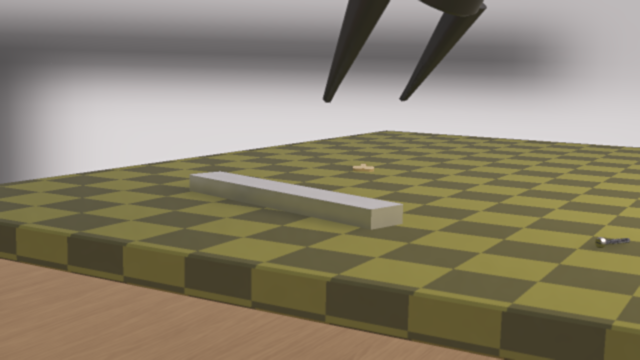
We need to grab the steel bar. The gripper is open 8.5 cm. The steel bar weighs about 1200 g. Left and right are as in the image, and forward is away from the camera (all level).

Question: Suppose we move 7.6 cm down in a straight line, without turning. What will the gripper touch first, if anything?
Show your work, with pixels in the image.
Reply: Path of the gripper's tip: [365, 101] to [363, 190]
Height above the table: 9.9 cm to 2.3 cm
Nothing is in the way.
Answer: Nothing
